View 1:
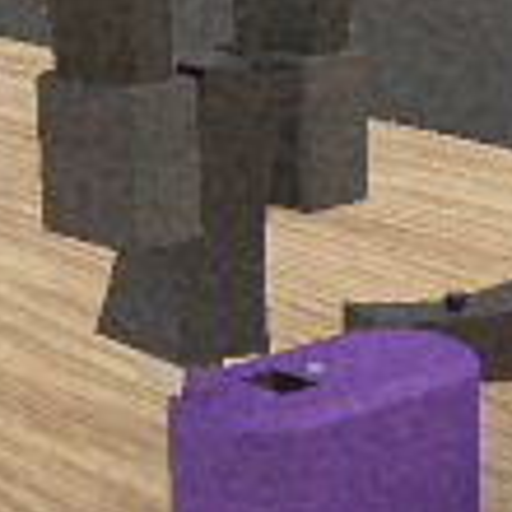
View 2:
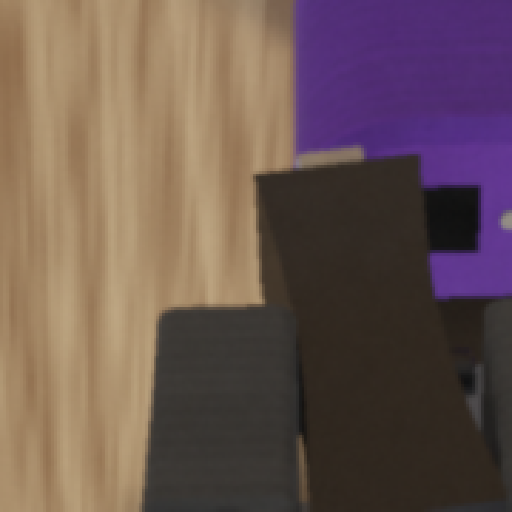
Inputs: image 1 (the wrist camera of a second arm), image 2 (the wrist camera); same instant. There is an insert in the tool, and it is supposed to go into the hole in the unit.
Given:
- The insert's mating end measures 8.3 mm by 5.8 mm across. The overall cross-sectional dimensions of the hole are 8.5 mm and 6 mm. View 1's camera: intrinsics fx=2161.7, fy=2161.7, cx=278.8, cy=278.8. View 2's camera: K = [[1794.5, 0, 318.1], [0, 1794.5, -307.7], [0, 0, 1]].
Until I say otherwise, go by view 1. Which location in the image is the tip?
[177, 385]
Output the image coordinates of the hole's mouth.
[279, 381]
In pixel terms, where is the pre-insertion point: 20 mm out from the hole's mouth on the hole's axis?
[275, 216]
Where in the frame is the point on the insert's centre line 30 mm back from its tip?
[202, 132]
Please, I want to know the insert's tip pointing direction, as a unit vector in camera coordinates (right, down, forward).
[-0.10, 0.97, 0.20]
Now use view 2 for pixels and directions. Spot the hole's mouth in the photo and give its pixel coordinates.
[447, 219]
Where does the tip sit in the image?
[329, 181]
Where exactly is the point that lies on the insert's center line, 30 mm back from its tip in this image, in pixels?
[389, 475]
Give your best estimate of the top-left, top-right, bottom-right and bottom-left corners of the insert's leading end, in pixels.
[298, 153], [359, 146], [360, 209], [300, 216]
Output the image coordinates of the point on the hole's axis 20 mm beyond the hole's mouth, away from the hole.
[465, 400]
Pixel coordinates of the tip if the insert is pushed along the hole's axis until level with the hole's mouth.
[329, 176]
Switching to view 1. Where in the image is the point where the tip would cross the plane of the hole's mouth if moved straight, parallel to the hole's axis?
[178, 391]
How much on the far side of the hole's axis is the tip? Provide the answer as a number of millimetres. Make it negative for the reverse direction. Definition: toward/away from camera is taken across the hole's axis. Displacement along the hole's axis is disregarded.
-2.5
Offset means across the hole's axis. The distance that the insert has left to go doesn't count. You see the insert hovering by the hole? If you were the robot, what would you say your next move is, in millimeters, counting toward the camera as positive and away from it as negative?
-2.5 mm
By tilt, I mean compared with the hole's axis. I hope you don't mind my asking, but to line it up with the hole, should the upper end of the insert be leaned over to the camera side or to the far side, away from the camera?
Camera side
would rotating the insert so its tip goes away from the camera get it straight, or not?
yes
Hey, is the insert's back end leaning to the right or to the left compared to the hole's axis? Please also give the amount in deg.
Right, 7°
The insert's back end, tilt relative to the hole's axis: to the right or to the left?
Right
